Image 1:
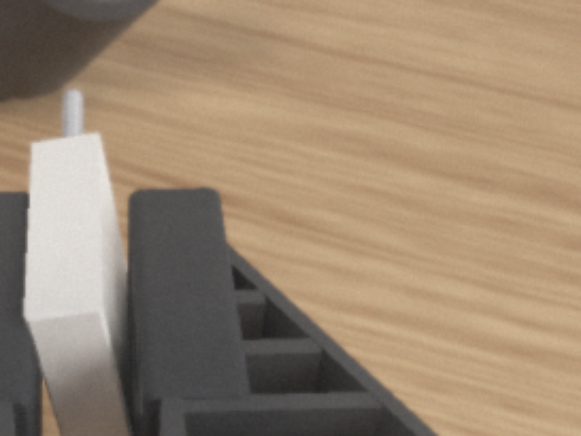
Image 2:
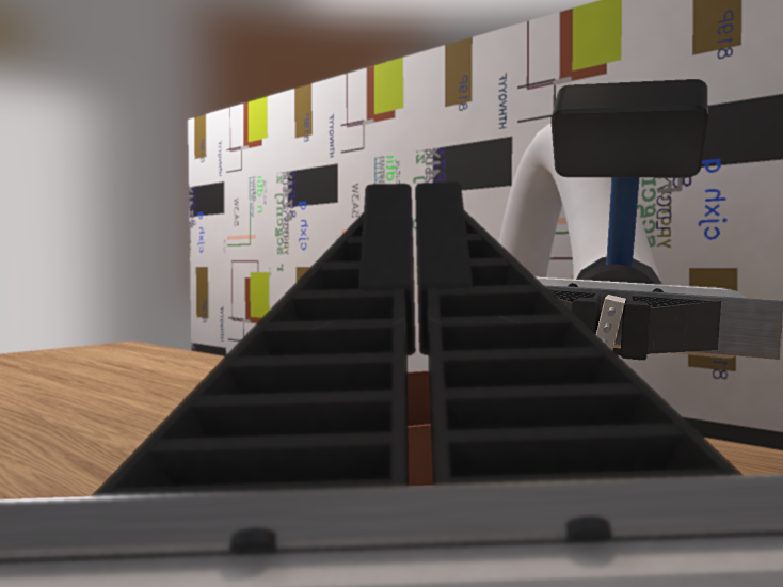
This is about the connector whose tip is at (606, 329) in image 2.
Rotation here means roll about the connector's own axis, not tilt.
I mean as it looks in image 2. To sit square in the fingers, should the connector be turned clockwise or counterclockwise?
counterclockwise
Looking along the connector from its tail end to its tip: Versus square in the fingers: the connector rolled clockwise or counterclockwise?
counterclockwise
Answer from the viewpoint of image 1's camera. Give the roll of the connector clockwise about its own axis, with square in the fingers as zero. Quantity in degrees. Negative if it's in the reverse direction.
-10
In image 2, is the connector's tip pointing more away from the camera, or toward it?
toward
